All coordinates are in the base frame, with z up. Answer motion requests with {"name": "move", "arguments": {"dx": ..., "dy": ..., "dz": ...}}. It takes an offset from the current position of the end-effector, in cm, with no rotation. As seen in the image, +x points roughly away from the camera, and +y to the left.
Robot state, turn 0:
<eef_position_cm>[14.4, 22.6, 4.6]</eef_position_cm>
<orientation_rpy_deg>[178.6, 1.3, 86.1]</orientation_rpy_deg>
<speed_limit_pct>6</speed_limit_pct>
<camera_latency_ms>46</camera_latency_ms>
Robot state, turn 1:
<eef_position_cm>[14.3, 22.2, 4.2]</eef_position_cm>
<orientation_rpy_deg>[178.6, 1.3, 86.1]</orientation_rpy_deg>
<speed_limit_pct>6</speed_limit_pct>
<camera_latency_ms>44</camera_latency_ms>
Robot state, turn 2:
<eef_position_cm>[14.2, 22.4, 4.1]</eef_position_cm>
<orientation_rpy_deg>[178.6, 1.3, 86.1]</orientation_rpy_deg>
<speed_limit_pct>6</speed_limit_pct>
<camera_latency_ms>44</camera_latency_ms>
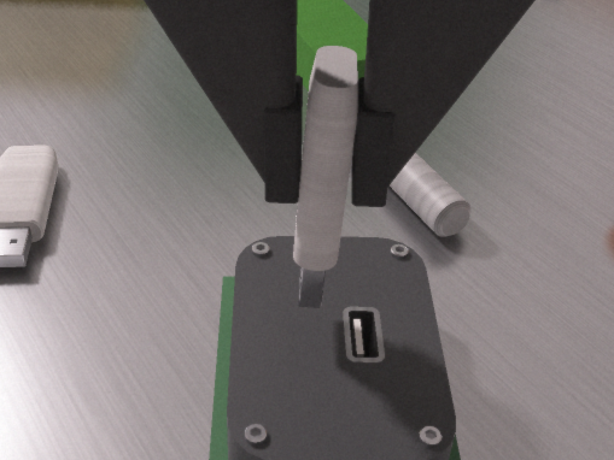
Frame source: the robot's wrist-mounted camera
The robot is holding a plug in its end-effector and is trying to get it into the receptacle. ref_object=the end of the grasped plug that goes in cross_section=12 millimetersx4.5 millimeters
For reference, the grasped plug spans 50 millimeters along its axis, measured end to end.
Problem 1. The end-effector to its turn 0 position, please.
{"name": "move", "arguments": {"dx": 0.2, "dy": 0.2, "dz": 0.5}}
